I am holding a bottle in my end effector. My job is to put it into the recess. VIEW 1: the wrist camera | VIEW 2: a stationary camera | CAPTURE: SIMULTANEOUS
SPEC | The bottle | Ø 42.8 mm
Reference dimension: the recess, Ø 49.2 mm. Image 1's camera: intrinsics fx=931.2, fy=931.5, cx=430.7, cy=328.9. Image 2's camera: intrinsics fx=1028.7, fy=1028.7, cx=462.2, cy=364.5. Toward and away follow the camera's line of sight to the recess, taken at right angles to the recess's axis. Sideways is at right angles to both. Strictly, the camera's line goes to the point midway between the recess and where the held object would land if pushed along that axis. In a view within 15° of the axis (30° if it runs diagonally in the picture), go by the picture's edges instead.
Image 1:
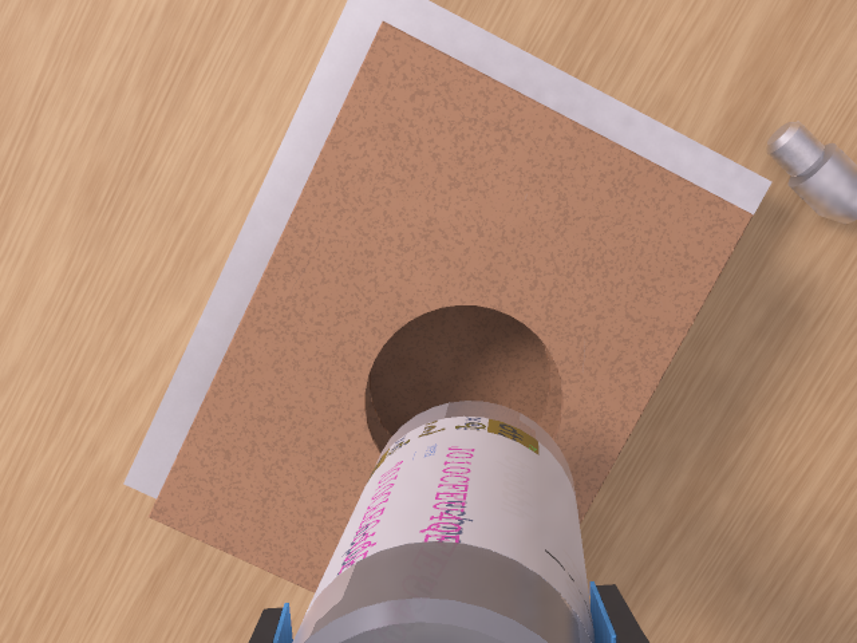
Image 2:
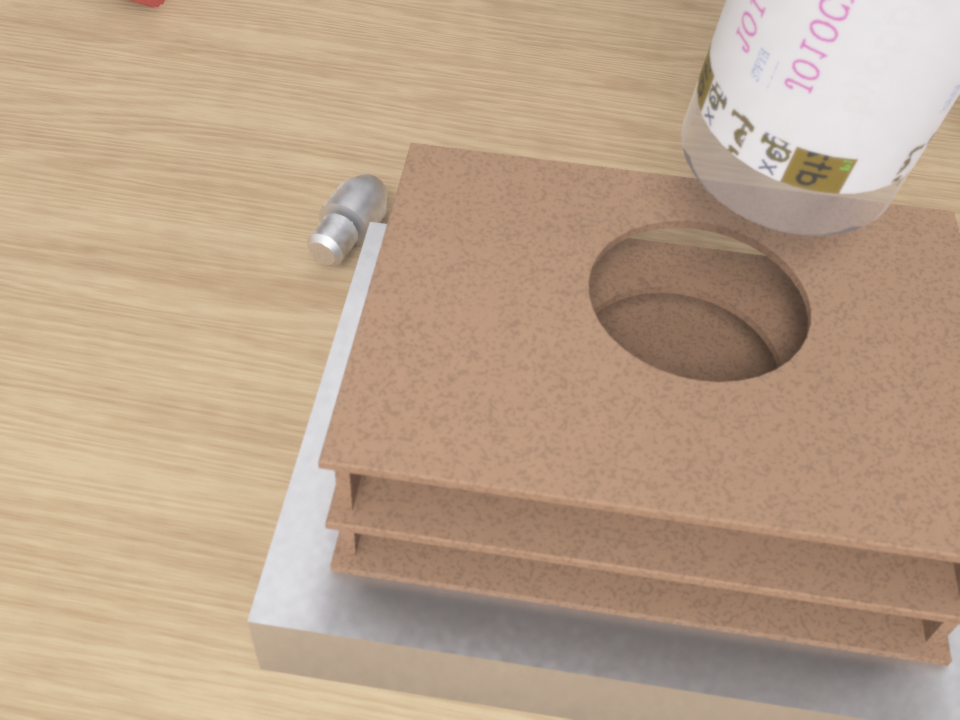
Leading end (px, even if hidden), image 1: (472, 495)
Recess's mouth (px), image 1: (464, 403)
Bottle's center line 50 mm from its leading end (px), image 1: (454, 612)
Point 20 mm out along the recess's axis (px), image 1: (468, 426)
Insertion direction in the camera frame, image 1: [-0.01, -0.19, 0.98]
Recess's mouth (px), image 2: (699, 295)
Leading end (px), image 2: (785, 160)
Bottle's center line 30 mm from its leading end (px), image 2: (845, 35)
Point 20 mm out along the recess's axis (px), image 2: (720, 228)
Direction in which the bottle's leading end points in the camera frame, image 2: [-0.09, 0.56, 0.83]
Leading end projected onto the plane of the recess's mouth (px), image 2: (740, 285)
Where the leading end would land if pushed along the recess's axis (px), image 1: (464, 444)
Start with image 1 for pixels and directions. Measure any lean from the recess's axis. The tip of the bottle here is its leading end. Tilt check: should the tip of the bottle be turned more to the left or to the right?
left
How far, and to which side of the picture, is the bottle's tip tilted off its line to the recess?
7° to the right
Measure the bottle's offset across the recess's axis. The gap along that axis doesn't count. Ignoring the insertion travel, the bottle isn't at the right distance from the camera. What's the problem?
It's too far from the camera.
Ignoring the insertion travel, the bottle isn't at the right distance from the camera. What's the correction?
Bring it closer to the camera.
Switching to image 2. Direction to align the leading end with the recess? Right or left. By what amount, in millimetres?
Left, 8 mm
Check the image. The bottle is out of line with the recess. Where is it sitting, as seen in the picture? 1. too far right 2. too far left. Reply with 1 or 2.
1
